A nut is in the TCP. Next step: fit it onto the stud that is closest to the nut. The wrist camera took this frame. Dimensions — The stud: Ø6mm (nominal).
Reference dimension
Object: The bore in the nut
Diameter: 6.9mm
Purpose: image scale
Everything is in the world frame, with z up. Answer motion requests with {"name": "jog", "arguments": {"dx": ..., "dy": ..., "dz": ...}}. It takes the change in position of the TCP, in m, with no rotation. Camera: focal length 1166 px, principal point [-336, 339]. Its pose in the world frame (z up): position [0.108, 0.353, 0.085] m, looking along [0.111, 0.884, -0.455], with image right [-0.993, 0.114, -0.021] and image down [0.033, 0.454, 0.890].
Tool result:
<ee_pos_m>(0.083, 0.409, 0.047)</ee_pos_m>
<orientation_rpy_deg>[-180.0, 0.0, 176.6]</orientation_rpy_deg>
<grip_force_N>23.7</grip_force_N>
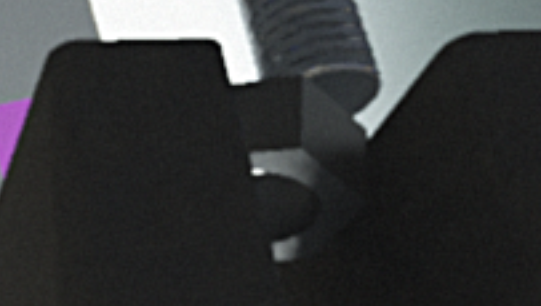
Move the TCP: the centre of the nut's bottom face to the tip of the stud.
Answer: {"name": "jog", "arguments": {"dx": -0.005, "dy": 0.001, "dz": -0.003}}

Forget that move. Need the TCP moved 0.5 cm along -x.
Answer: {"name": "jog", "arguments": {"dx": -0.005, "dy": 0.000, "dz": 0.000}}
